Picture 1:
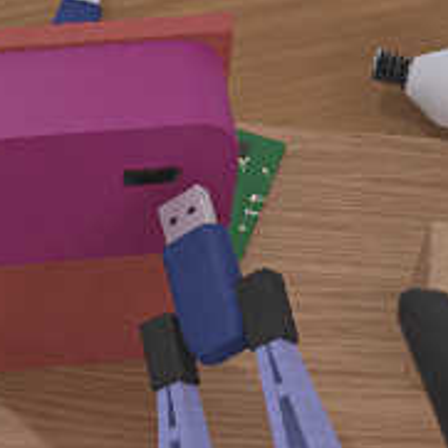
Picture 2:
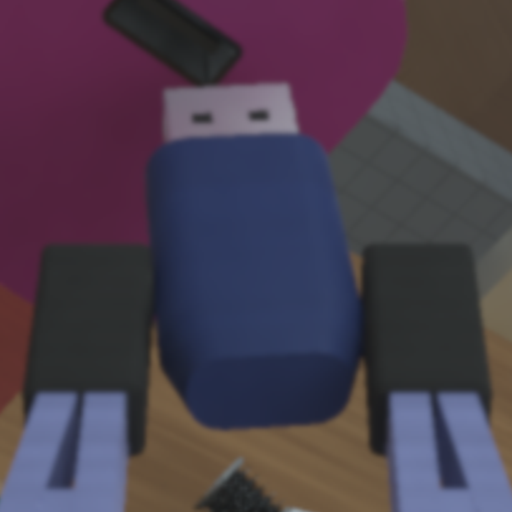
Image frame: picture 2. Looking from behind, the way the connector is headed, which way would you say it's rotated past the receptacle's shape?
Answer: Counterclockwise.

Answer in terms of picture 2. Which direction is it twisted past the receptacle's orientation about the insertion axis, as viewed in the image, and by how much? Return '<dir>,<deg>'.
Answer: counterclockwise,39

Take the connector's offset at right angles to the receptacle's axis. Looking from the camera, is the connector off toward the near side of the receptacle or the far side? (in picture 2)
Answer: Far side

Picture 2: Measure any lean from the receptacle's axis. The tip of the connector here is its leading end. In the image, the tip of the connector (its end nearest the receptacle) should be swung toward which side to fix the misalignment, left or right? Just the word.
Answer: right

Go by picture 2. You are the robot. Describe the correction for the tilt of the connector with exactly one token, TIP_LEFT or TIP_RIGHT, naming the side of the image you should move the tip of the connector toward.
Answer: TIP_RIGHT

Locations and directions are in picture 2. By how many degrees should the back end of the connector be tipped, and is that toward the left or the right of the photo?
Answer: 4°, toward the left.

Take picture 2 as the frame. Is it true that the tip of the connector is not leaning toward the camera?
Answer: No

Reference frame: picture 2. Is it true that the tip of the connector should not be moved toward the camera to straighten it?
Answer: Yes

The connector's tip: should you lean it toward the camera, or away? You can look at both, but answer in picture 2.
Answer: away

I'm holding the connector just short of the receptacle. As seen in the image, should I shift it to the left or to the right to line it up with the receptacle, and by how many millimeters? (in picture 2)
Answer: To the left, 5.2 mm
